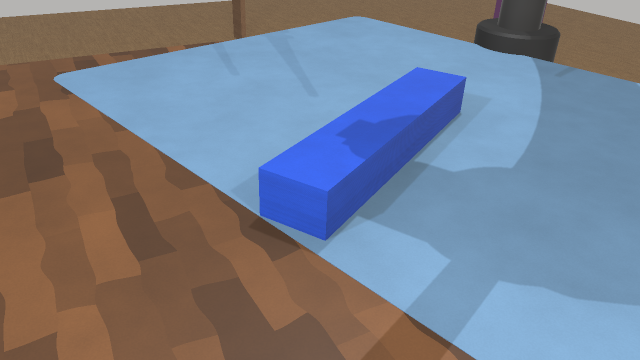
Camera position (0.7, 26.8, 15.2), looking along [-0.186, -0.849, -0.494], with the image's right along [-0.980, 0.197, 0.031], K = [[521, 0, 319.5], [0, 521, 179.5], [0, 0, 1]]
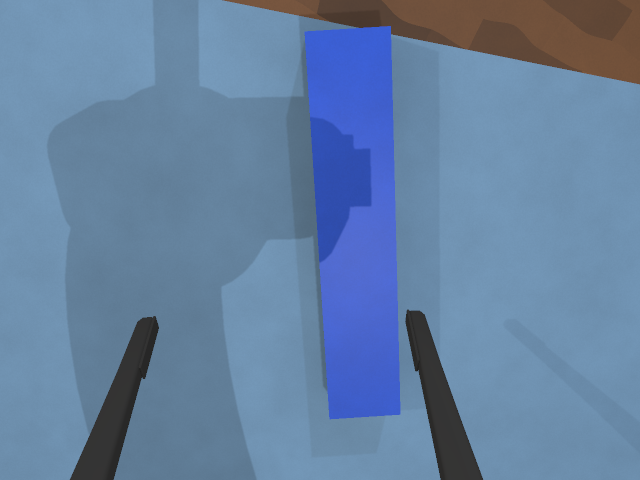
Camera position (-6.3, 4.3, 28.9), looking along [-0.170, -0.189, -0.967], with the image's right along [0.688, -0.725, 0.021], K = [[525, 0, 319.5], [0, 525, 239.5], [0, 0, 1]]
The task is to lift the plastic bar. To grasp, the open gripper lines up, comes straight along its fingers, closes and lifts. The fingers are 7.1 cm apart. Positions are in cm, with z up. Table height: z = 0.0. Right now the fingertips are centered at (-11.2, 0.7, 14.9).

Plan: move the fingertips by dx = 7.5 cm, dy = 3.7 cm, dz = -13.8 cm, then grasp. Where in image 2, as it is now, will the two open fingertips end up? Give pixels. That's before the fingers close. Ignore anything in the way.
(271, 61) and (413, 58)

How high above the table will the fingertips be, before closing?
1.2 cm

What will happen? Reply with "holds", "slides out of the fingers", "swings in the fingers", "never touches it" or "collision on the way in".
holds

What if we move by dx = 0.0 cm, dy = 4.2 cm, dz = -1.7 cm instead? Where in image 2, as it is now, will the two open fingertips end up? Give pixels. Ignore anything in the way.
(63, 210) and (299, 205)

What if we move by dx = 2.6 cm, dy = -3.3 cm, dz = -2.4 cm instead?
(304, 303) and (517, 298)

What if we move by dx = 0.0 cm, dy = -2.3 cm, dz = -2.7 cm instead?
(232, 330) and (438, 325)

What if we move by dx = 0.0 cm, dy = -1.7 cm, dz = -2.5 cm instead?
(218, 323) and (428, 318)

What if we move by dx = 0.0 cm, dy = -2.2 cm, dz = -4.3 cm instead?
(235, 312) and (426, 307)

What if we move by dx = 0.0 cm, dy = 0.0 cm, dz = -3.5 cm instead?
(185, 281) and (388, 276)
